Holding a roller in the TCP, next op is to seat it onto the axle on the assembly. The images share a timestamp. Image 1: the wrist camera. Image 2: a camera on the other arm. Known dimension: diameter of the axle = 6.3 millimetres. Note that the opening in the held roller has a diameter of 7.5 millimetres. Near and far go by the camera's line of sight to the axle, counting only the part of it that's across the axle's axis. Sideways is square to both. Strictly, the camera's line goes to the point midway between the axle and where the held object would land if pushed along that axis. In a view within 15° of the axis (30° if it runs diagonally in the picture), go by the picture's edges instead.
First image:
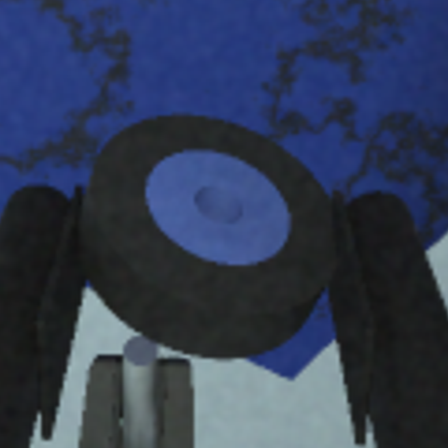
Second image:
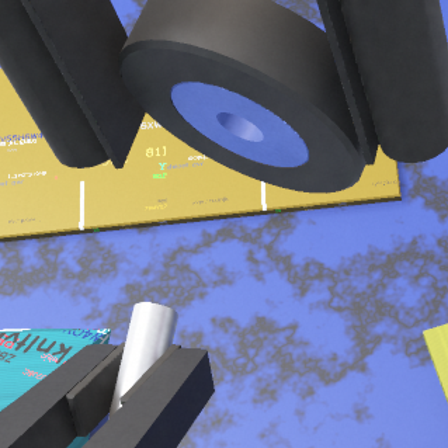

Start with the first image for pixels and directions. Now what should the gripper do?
Swing the roller's back end 14 deg to the left, pivoting on its leading end. Shift the roller 8.6 mm to the left and 3.4 mm away from the viewer. Then push it straight on.

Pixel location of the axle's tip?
(141, 350)

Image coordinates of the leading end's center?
(197, 252)

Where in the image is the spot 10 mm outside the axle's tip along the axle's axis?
(141, 313)

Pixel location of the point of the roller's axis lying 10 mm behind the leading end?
(216, 209)

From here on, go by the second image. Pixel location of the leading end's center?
(240, 127)

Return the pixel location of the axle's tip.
(156, 311)

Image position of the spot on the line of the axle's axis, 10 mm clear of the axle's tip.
(170, 249)

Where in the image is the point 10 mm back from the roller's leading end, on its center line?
(266, 72)

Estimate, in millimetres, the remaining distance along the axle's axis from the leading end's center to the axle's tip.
29.2 mm

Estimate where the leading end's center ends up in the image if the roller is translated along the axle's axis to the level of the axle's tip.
(202, 304)

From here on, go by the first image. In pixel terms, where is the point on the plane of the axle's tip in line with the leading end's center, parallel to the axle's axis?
(189, 368)
